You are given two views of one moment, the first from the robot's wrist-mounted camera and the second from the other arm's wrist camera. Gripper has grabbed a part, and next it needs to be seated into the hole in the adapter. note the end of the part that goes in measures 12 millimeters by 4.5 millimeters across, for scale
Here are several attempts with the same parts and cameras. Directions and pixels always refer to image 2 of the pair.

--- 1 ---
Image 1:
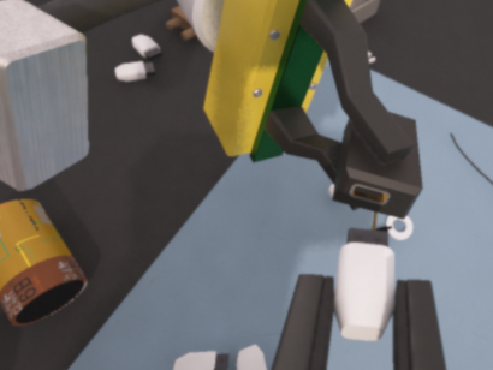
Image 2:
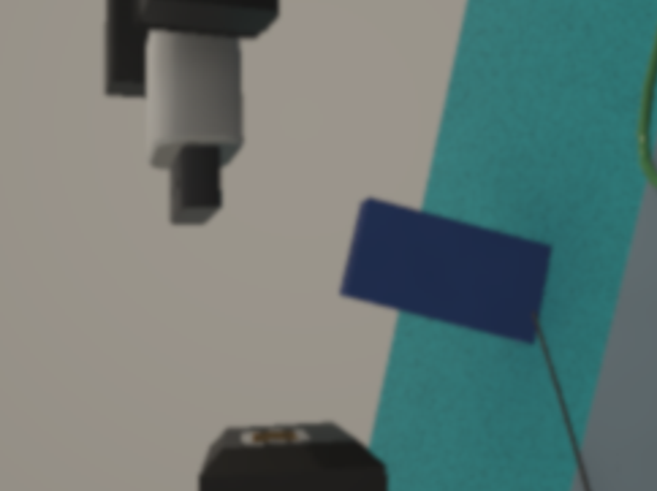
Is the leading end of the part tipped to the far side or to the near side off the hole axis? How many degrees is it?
0°

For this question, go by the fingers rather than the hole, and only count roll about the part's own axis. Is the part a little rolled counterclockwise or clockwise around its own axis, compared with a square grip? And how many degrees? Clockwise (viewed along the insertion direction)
Clockwise, 5°

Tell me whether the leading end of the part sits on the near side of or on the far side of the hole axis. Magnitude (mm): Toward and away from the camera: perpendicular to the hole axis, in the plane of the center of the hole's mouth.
Near side, 2.2 mm

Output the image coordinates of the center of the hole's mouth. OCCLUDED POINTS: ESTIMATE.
(274, 436)

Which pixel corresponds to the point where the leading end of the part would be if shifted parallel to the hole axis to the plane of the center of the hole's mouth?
(197, 442)

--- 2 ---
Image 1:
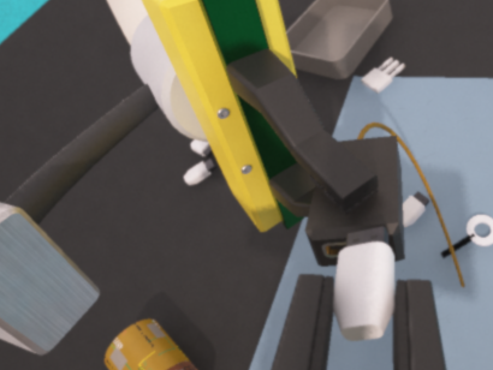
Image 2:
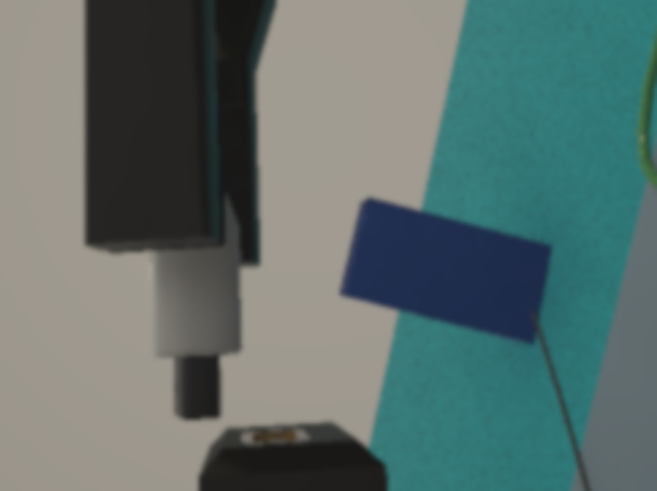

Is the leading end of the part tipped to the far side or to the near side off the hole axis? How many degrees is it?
0°

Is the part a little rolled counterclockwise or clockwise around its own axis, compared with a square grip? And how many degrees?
Counterclockwise, 21°

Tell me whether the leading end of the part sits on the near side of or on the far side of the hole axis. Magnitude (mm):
Far side, 8.8 mm

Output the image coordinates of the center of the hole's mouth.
(274, 436)

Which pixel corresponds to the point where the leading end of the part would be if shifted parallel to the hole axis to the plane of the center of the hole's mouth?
(196, 434)
